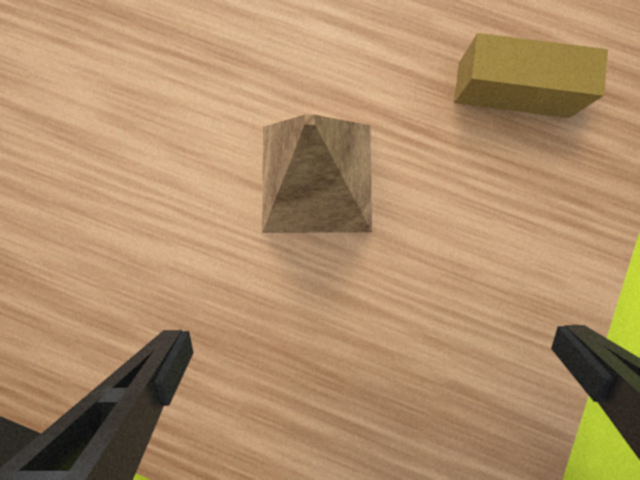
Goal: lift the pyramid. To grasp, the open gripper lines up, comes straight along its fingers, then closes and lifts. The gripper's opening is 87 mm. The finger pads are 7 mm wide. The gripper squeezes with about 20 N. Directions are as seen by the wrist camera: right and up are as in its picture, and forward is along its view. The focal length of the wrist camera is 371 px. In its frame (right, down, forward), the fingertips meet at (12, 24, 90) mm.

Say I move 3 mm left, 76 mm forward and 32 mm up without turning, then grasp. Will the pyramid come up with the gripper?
No

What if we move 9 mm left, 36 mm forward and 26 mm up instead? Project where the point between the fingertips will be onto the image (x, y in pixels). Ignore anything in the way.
(331, 233)

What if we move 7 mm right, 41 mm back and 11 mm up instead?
(465, 341)

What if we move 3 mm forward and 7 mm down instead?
(369, 365)

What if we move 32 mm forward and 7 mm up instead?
(357, 292)
